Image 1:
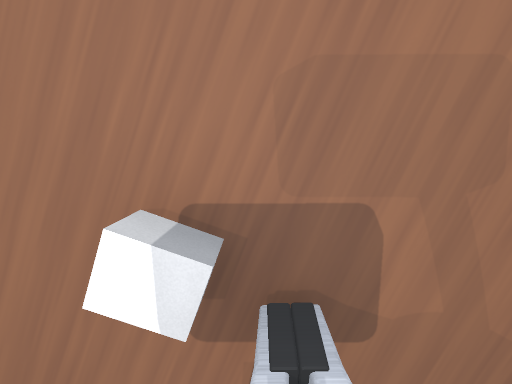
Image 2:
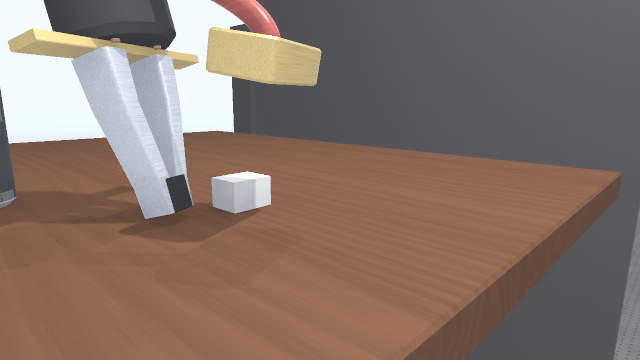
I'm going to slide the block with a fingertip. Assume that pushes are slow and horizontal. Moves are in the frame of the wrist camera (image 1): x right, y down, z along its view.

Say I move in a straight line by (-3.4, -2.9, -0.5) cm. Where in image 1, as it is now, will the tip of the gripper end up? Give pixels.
(198, 256)

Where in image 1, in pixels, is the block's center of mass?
(161, 269)

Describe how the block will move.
It slides, and turns counterclockwise by about 20° (seen from above).

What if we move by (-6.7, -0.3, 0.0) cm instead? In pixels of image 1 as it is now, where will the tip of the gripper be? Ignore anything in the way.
(118, 318)
